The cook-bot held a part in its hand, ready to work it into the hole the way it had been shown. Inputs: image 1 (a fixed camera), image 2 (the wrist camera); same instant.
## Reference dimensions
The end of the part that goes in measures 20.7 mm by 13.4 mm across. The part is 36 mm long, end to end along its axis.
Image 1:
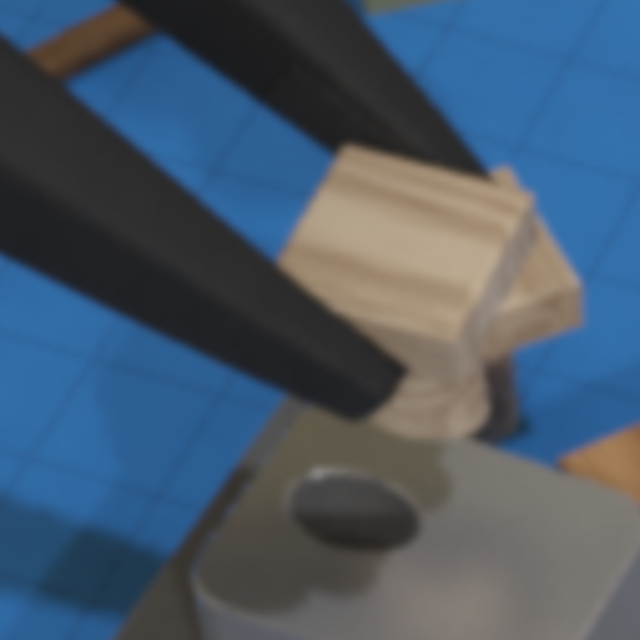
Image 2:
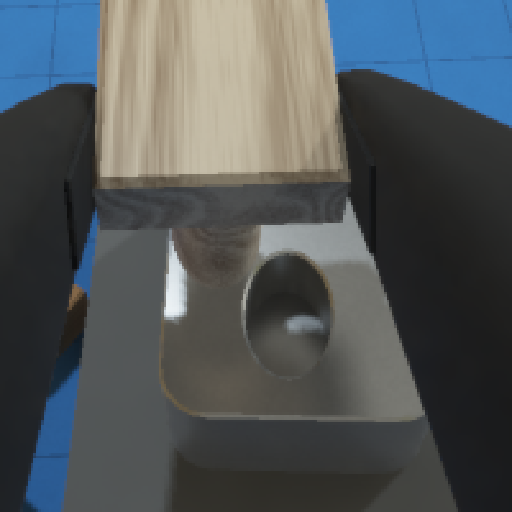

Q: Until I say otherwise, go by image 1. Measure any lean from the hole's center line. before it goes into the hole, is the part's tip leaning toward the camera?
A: no
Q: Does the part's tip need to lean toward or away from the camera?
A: It needs to lean toward the camera.
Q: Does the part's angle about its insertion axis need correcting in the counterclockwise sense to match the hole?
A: No.
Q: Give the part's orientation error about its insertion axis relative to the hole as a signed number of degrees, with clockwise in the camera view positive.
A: -5°
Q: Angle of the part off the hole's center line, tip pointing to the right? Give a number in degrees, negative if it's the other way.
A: 1
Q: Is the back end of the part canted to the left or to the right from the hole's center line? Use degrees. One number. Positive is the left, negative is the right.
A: 1
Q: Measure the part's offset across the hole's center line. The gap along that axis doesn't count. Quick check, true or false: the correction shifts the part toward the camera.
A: True
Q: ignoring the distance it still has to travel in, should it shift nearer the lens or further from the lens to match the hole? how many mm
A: nearer the lens, 5.8 mm
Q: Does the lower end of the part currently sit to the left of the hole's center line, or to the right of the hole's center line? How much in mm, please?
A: 11.5 mm right
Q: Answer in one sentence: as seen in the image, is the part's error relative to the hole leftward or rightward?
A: Its error is rightward.
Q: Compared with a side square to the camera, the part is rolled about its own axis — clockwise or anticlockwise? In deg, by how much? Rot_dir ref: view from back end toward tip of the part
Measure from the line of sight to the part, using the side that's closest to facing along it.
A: 29 degrees clockwise
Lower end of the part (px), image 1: [419, 401]
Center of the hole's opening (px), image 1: [353, 510]
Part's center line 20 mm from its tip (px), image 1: [407, 310]
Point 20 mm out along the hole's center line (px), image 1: [341, 420]
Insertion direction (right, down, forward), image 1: [-0.01, 0.63, 0.77]
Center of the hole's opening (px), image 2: [288, 312]
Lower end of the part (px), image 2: [215, 225]
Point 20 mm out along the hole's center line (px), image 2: [292, 251]
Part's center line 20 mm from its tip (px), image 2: [216, 150]
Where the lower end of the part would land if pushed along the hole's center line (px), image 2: [218, 273]
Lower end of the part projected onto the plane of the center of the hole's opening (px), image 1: [427, 472]
